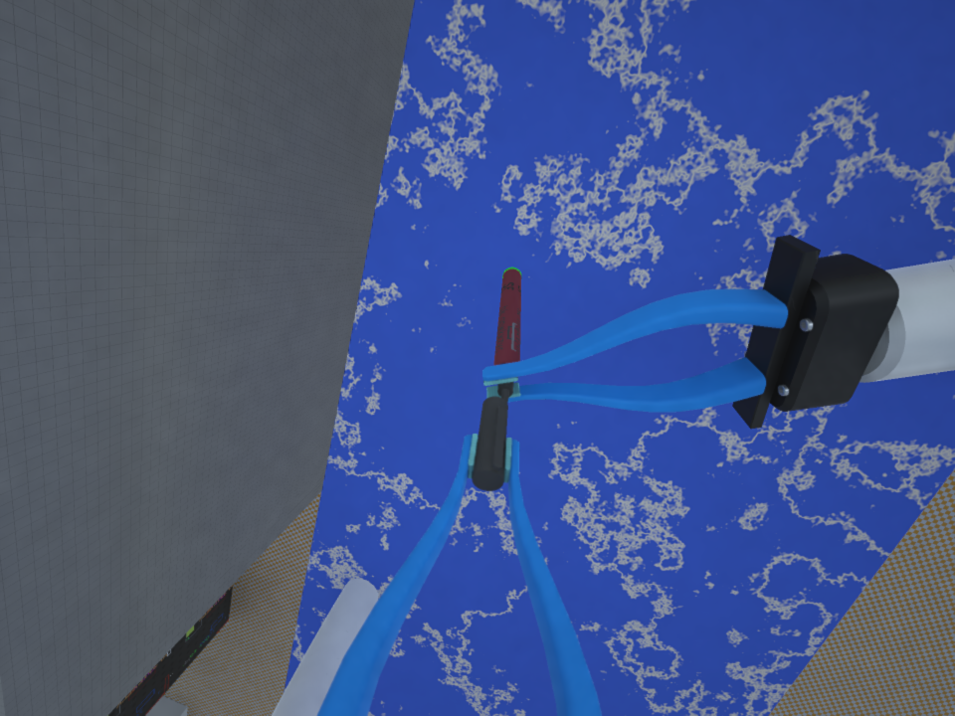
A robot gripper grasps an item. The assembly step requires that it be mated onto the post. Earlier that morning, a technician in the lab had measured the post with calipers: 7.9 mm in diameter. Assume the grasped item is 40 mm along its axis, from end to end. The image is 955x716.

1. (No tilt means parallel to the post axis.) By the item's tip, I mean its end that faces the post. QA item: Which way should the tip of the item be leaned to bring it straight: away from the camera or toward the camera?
The tip should be leaned 2° toward the camera.
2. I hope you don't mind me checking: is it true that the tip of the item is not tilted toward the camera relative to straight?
Yes
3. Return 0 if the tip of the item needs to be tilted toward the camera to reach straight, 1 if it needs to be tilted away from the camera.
0
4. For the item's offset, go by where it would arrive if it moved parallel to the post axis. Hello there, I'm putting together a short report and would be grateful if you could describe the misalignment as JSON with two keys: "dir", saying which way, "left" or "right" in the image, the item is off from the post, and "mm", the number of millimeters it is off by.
{"dir": "left", "mm": 4}
